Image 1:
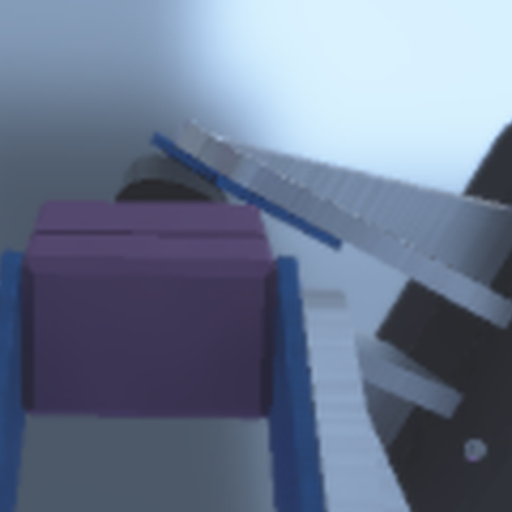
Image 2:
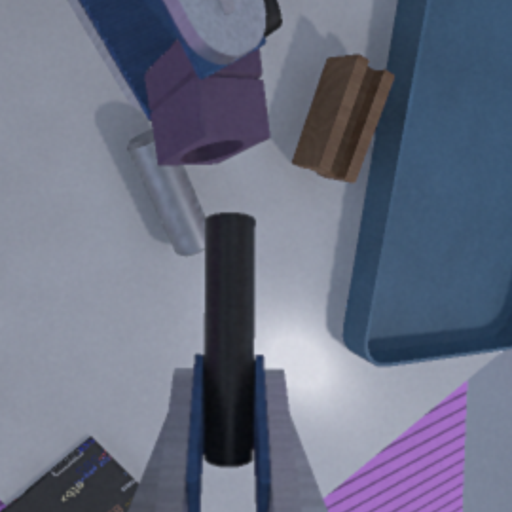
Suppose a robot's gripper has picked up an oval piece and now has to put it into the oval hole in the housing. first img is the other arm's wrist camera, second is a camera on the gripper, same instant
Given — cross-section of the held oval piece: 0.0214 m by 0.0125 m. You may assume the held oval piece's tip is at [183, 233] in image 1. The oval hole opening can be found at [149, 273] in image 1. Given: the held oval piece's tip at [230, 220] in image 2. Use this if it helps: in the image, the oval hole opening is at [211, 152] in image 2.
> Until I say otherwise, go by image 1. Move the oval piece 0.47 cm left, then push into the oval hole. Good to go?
No. Tilt the oval piece's back end 10 deg closer to the camera, pivoting on its tip. Twist it 30 deg clockwise, as seen from its back end. Then make that move, and slide it straight in.
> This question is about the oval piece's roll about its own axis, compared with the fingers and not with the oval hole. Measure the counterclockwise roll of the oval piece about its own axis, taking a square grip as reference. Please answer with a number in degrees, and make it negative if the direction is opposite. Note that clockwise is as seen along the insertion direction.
0
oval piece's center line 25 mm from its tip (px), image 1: [181, 214]
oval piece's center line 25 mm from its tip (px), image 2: [229, 322]
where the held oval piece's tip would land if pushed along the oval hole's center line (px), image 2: [220, 147]
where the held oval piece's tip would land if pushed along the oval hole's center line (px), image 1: [186, 273]
